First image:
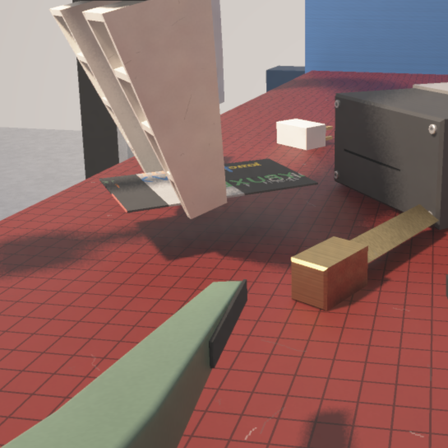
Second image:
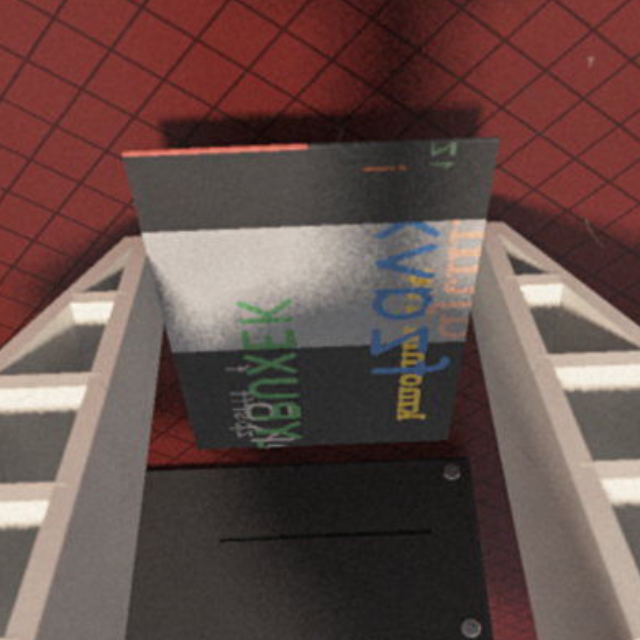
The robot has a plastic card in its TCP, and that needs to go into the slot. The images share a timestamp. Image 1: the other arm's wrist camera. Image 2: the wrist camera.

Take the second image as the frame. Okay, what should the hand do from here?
It's lined up and straight, so push it straight in.

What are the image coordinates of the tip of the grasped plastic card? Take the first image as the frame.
(292, 170)

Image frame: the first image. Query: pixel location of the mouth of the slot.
(370, 159)

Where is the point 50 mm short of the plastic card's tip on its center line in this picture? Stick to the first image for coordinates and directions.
(194, 183)

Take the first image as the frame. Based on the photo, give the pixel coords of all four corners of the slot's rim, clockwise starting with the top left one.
(344, 148), (399, 169), (399, 171), (344, 151)

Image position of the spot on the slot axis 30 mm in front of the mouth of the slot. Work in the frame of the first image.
(322, 166)

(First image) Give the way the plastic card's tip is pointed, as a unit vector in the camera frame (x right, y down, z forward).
[0.84, -0.09, 0.53]

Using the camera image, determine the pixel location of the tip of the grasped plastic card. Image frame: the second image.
(322, 443)

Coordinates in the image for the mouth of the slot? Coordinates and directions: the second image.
(325, 535)

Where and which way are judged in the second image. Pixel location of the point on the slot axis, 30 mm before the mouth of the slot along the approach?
(323, 480)

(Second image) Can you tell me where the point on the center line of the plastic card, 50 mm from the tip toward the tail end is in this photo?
(316, 300)

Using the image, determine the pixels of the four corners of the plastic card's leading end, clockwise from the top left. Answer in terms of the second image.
(203, 446), (440, 436), (441, 440), (203, 449)

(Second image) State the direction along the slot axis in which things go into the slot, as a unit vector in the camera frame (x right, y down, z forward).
[0.03, 0.57, 0.82]

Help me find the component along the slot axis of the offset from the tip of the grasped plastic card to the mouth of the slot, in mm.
47.2 mm

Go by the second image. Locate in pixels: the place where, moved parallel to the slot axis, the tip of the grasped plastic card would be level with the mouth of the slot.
(325, 535)

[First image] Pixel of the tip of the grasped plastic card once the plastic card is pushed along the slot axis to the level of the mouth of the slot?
(370, 159)

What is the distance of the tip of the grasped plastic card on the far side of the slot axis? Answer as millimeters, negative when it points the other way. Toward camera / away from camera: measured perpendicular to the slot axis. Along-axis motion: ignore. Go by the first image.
0.0
